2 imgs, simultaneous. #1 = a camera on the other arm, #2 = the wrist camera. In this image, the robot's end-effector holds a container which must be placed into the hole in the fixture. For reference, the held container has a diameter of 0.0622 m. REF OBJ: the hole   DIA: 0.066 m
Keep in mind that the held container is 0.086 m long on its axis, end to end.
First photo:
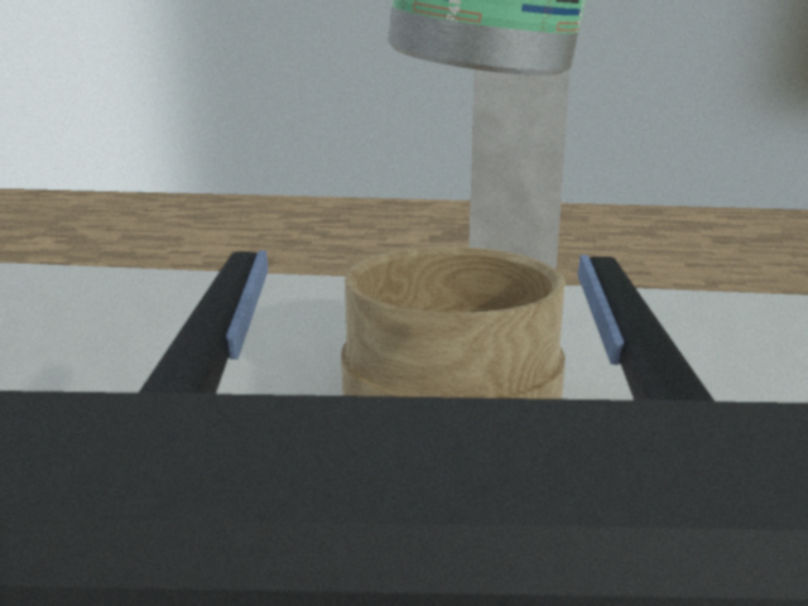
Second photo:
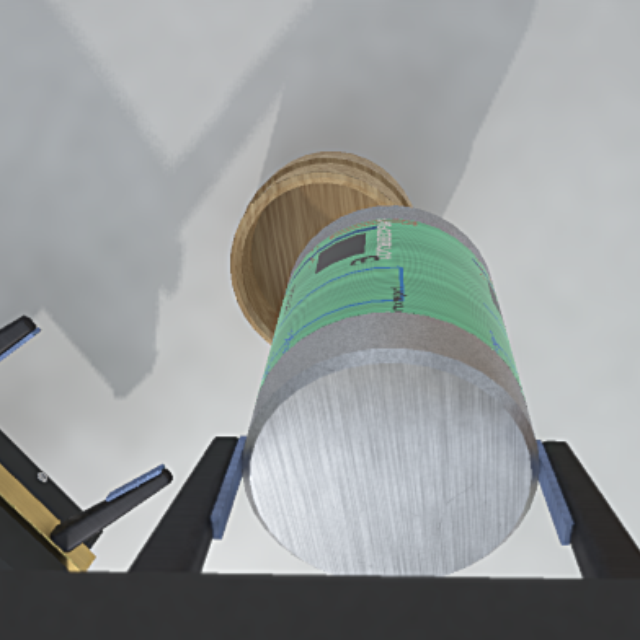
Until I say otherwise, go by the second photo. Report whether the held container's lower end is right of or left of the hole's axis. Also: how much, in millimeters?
24.4 mm right
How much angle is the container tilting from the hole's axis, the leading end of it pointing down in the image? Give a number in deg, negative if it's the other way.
-9
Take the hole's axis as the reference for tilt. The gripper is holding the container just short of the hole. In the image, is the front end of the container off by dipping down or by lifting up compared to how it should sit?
up
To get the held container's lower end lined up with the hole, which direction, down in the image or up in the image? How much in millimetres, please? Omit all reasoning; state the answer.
6.4 mm down
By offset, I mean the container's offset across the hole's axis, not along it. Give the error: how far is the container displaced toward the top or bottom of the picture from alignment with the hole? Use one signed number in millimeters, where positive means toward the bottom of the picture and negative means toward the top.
-6.4 mm
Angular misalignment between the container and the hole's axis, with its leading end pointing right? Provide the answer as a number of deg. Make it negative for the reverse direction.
0
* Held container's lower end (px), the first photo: (478, 58)
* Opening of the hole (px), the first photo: (453, 276)
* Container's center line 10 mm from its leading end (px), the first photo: (483, 27)
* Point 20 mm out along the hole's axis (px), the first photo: (455, 218)
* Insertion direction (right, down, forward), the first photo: [0.00, 0.94, 0.34]
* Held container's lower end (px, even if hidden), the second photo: (390, 308)
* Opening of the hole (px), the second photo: (325, 274)
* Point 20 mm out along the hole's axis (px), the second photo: (321, 287)
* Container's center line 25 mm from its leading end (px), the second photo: (390, 347)
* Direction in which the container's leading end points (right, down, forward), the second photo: [0.02, -0.62, 0.78]
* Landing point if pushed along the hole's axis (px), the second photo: (388, 257)
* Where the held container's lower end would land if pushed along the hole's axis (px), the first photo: (472, 255)
